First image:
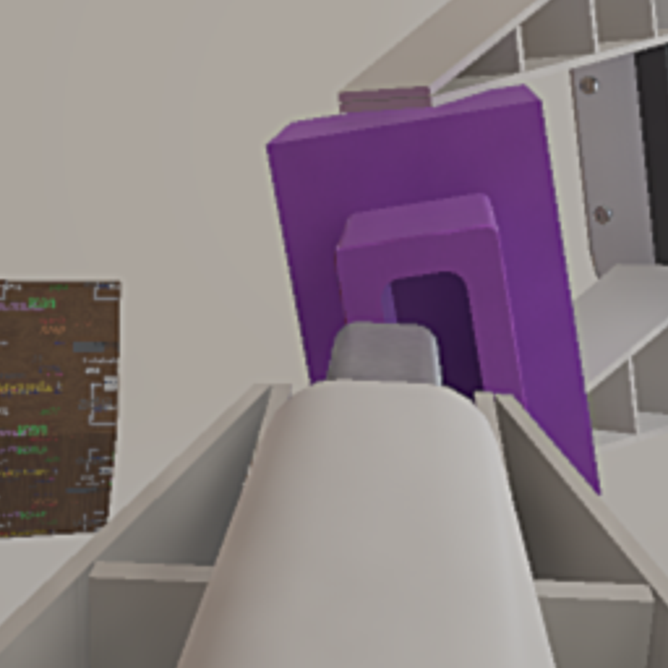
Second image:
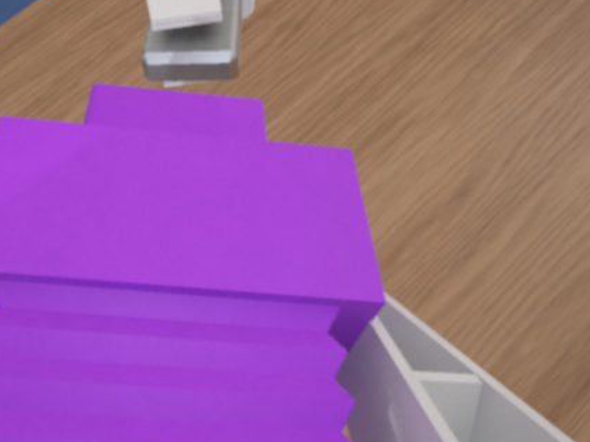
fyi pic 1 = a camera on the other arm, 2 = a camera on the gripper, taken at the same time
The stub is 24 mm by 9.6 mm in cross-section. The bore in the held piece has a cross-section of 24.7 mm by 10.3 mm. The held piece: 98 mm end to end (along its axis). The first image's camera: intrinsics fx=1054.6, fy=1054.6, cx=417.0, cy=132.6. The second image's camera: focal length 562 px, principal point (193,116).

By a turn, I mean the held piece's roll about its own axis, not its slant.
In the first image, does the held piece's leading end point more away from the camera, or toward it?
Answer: toward
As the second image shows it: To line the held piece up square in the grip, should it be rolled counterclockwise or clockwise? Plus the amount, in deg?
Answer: counterclockwise, 2°
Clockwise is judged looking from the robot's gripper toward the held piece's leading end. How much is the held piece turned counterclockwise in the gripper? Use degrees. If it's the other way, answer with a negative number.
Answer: -2
